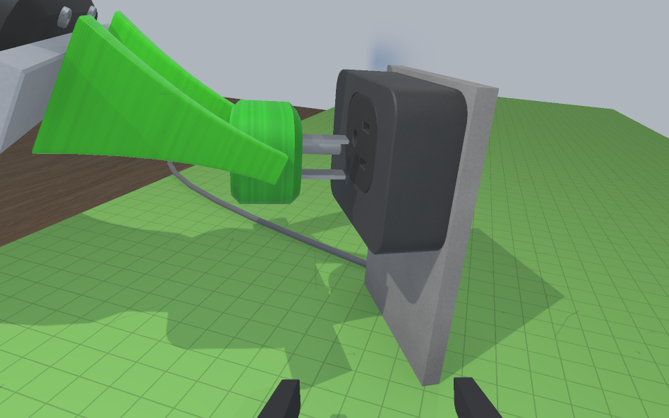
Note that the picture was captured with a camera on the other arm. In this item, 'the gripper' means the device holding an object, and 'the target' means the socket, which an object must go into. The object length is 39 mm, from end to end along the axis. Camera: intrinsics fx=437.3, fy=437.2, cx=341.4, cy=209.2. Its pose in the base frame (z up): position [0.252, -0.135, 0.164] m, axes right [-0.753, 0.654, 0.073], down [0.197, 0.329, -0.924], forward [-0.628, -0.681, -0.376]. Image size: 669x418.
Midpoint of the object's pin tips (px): (343, 153)
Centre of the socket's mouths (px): (359, 142)
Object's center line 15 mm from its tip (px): (301, 152)
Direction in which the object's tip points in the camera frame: [0.98, 0.00, 0.20]
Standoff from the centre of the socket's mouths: 4.9 mm
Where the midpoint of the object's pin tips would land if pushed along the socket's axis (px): (356, 153)
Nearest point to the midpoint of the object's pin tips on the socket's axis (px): (346, 141)
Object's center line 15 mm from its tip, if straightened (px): (302, 152)

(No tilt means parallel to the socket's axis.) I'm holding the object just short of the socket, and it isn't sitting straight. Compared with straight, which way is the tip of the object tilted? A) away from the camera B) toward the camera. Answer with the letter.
B

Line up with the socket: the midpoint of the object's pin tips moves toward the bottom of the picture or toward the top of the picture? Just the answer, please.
Up

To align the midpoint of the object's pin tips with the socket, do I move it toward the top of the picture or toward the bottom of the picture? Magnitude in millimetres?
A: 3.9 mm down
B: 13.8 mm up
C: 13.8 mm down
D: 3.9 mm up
D

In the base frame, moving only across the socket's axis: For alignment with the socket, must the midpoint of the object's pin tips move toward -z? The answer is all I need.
No

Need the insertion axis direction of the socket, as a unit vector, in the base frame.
[-0.90, 0.44, 0.00]

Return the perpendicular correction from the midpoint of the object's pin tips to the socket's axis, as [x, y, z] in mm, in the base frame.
[1.0, 2.1, 4.7]

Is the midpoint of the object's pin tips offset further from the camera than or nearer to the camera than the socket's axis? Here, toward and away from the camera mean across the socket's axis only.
Further

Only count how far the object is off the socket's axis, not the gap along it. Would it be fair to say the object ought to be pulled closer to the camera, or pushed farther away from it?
pulled
